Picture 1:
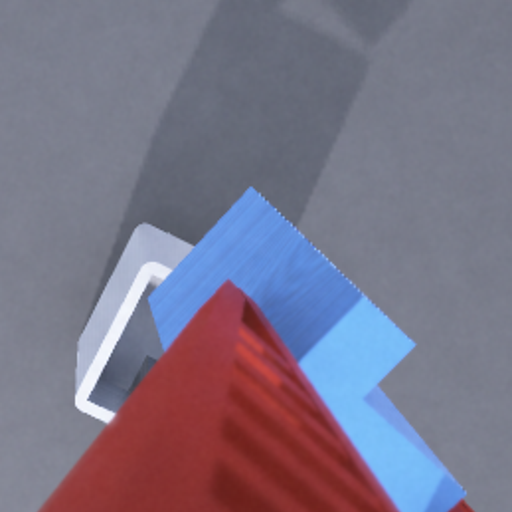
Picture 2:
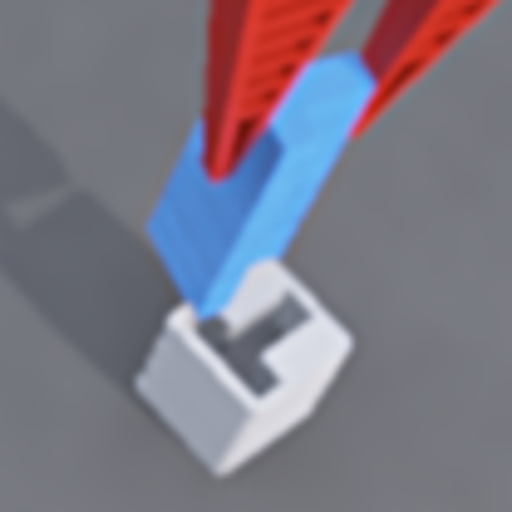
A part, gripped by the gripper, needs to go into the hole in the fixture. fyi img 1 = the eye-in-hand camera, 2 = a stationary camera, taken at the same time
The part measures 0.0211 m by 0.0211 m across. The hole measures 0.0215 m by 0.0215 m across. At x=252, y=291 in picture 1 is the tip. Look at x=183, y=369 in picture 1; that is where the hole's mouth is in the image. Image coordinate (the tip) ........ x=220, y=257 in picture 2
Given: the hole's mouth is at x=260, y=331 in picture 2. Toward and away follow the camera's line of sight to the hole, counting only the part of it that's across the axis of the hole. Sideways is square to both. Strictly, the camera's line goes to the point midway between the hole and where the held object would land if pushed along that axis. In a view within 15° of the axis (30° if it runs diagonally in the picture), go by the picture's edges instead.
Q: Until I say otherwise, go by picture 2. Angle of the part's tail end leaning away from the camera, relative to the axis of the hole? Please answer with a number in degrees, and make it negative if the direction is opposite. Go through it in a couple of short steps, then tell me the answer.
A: Tip at x=220, y=257
50 mm back along its center line: x=298, y=110
If it were straight, that would be at x=294, y=119
The difference has a component of 9.8 px away from the camera
At about 4.82 px/mm, that's 9.8 / 4.82 = 2.0 mm
Its tail end leans asin(2.0 / 50) = 2° that way, so its tip points towards the camera
Answer: +2
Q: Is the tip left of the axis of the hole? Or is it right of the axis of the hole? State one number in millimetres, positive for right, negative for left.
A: -13.4
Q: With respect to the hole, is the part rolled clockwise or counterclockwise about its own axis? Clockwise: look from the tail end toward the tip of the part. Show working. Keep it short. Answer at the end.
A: Across its tip, its midline runs from x=195, y=212 to x=245, y=302
Matched to the hole, that would run from x=183, y=218 to x=258, y=296
So it's rolled about 16° clockwise
Answer: clockwise
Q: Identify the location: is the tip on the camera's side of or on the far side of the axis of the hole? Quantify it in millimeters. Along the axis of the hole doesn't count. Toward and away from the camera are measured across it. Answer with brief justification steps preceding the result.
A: Picture 2: tip at x=220, y=257, hole at x=260, y=331
Picture 1: tip at x=252, y=291, hole at x=183, y=369
Let g be the gap along the axis, d the offset away from picture 2's camera, and s the offset to the right in picture 2
s ≈ -13.4 mm
In picture 2 it looks 8.7 mm out along the axis: 0.52 g + 0.85 d + 0.02 s = 8.7
In picture 1 it looks 11.8 mm across the axis (right is positive): 0.96 d - 0.29 s = 11.8
Solving: g = 3.8 mm, d = 8.2 mm
Answer: far side, 8.2 mm
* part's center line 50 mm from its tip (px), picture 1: x=339, y=421
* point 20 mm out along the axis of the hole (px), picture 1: x=194, y=418
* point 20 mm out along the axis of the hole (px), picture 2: x=290, y=281
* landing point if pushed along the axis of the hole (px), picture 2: x=215, y=265
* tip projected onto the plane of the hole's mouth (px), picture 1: x=249, y=284
